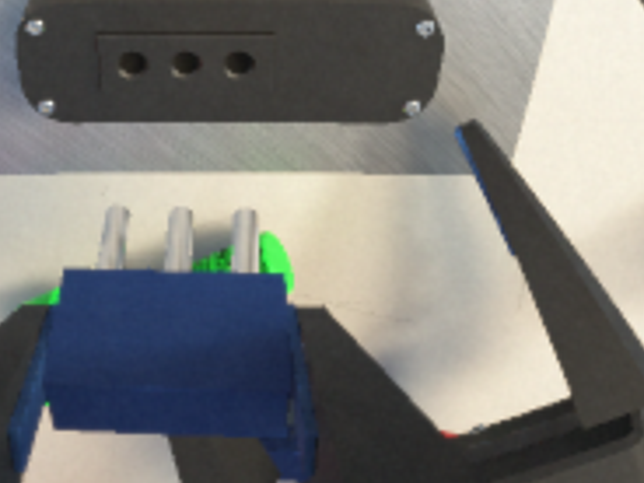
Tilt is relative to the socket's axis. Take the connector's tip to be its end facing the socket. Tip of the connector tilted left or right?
Right
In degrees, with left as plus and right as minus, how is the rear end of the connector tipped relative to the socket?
+2°
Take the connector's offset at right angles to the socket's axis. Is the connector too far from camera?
Yes
